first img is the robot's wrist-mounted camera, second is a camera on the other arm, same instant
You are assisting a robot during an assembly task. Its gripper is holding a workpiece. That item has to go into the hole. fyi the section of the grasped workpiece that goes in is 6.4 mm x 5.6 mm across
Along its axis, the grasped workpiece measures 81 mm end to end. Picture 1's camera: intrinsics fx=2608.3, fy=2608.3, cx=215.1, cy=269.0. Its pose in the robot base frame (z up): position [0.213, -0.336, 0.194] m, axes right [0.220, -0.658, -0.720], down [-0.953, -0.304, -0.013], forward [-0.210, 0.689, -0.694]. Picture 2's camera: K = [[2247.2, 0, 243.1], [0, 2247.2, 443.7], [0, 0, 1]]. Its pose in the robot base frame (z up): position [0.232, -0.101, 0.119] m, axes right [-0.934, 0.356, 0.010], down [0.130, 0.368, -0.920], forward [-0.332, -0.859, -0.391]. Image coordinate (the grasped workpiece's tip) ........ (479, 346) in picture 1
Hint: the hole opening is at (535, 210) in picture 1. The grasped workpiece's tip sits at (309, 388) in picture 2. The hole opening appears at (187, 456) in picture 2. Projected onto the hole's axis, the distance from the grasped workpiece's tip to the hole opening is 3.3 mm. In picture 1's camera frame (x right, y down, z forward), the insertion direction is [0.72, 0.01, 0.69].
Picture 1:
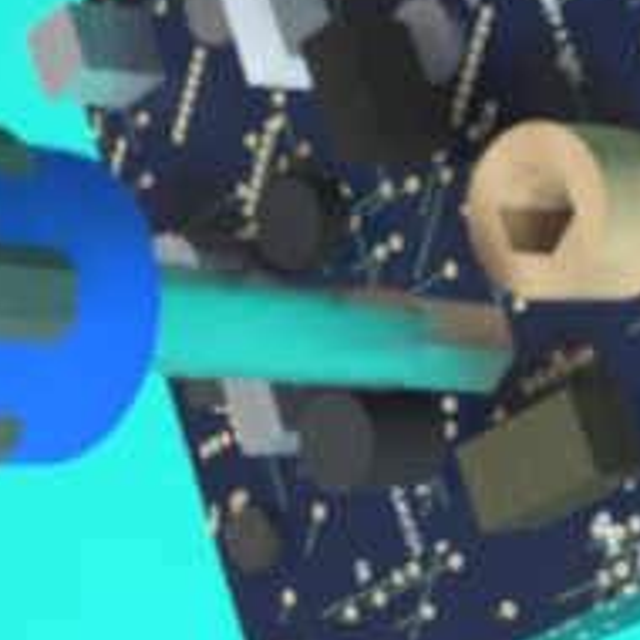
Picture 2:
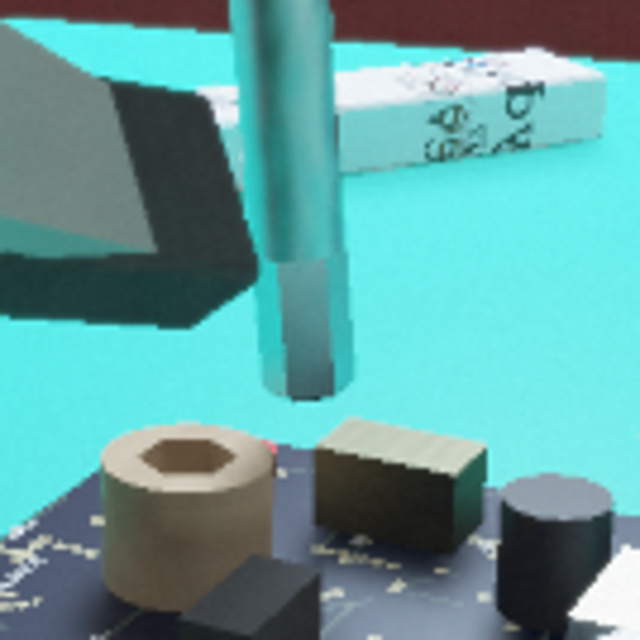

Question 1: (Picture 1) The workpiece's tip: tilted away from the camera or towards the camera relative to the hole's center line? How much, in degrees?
4 degrees away

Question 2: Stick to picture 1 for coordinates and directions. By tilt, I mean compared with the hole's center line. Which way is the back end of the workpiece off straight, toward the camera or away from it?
Toward the camera, by 4°.

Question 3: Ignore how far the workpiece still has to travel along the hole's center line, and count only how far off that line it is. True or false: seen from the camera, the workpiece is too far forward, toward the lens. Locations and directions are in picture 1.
False

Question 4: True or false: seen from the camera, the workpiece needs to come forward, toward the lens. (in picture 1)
True

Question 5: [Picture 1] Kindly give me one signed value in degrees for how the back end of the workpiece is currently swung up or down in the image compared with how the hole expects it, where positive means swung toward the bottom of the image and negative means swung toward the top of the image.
-4°

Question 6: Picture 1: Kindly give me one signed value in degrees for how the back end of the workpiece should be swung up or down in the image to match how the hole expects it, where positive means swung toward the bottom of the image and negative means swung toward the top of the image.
+4°
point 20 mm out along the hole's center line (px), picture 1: (325, 200)
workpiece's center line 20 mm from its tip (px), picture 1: (281, 328)
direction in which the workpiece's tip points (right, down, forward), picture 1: [0.67, 0.08, 0.74]
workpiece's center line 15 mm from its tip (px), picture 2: (292, 174)
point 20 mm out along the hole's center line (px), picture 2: (187, 166)
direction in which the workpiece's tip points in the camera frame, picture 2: [0.08, 0.92, 0.37]
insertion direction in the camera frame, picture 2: [-0.01, 0.92, 0.39]
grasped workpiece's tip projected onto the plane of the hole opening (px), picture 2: (308, 433)
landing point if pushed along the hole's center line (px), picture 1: (512, 346)
